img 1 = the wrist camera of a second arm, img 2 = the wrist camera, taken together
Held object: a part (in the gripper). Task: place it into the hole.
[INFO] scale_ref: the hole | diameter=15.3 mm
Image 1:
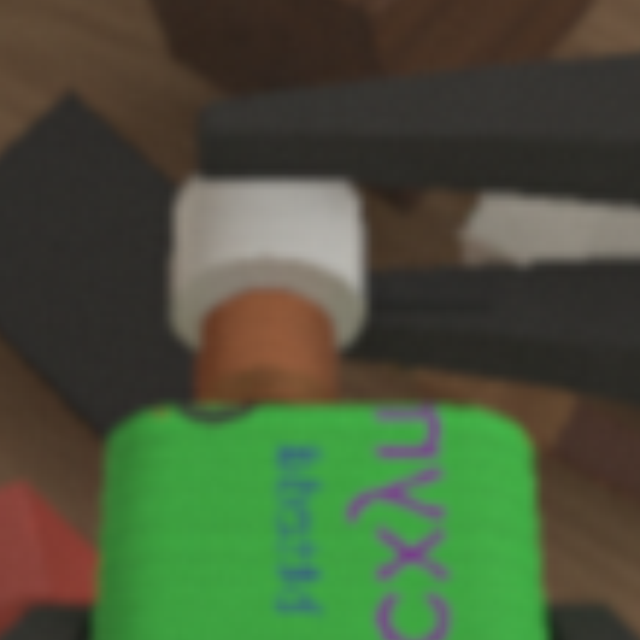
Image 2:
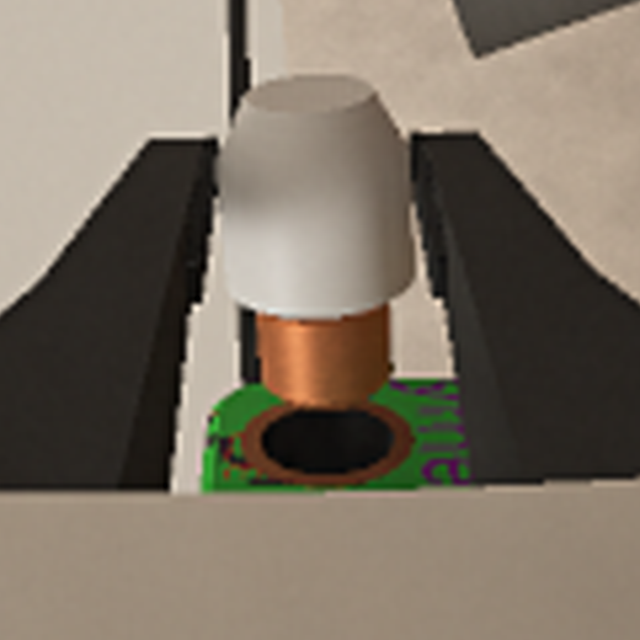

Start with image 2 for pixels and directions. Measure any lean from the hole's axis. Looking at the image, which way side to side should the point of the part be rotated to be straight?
Left
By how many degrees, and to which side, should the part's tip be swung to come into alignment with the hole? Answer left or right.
2 degrees, left
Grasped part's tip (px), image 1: (267, 425)
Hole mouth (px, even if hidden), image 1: (266, 478)
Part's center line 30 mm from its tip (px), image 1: (267, 200)
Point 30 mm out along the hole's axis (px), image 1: (271, 250)
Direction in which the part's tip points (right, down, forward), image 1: [0.02, 0.89, -0.46]
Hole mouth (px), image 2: (327, 439)
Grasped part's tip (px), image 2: (328, 389)
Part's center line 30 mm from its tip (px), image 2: (311, 136)
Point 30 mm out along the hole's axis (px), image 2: (322, 196)
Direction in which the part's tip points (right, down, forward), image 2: [0.06, 0.96, 0.29]
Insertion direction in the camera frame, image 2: [0.02, 0.95, 0.30]
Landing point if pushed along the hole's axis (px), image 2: (329, 439)
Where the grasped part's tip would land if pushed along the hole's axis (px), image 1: (266, 479)
